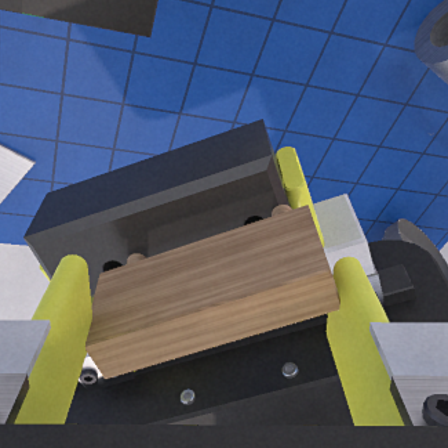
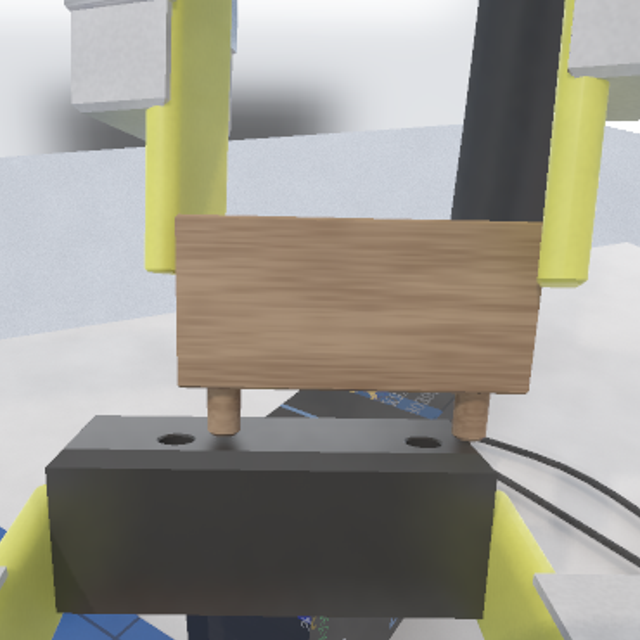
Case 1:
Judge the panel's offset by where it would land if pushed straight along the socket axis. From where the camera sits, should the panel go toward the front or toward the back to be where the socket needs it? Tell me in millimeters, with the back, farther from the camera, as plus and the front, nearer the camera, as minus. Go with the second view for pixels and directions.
-1.8 mm
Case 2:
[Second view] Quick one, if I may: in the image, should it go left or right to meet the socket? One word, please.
left
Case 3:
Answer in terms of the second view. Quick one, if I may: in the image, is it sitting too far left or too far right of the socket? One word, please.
right
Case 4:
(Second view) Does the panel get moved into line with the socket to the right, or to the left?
left
